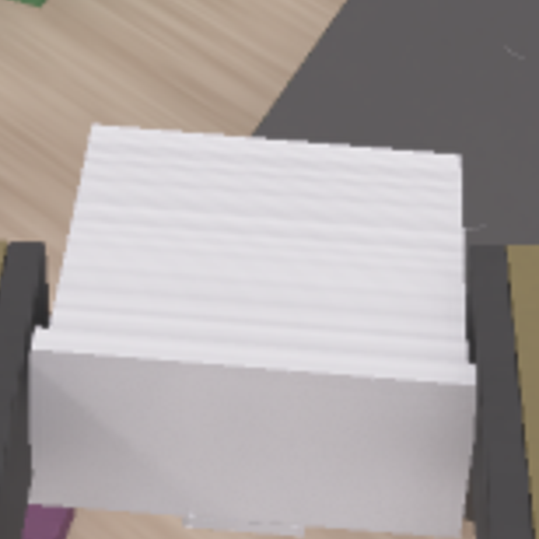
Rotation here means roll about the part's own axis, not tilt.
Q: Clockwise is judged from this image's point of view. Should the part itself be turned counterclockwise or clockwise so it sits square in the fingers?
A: counterclockwise

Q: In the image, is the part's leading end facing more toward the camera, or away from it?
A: away
